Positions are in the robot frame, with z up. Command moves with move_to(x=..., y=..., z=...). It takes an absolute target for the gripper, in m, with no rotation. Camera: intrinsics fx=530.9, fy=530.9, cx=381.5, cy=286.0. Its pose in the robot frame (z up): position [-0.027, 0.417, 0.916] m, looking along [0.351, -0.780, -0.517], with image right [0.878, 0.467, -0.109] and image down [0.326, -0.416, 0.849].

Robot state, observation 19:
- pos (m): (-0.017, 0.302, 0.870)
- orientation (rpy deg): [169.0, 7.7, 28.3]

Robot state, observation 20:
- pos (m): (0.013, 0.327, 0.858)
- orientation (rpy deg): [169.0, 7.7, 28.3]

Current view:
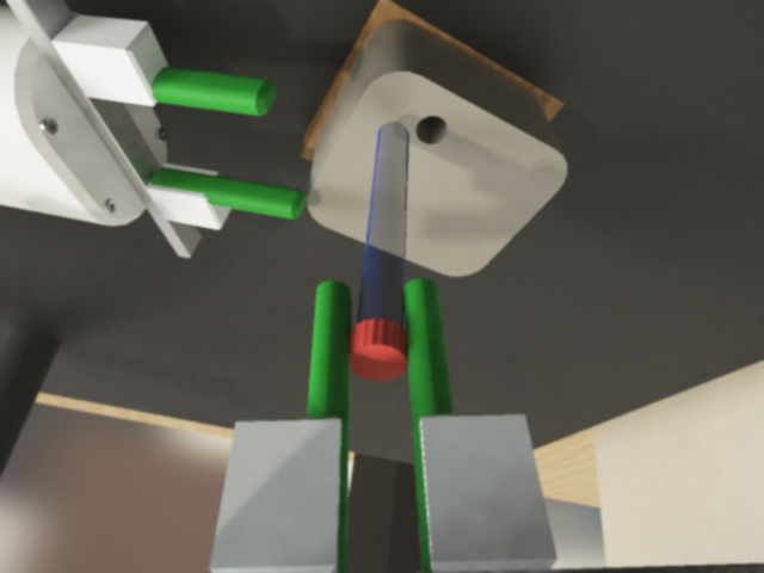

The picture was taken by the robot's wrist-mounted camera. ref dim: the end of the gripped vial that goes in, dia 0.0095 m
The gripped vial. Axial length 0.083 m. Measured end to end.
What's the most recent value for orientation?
[169.0, 7.7, 28.3]

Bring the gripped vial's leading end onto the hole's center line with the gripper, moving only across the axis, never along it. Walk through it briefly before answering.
Now at (0.013, 0.327, 0.858)
Move by (0.012, 0.003, -0.001)
x: 0.013 + 0.012 = 0.025
y: 0.327 + 0.003 = 0.330
z: 0.858 - 0.001 = 0.857
Answer: move_to(x=0.025, y=0.330, z=0.857)
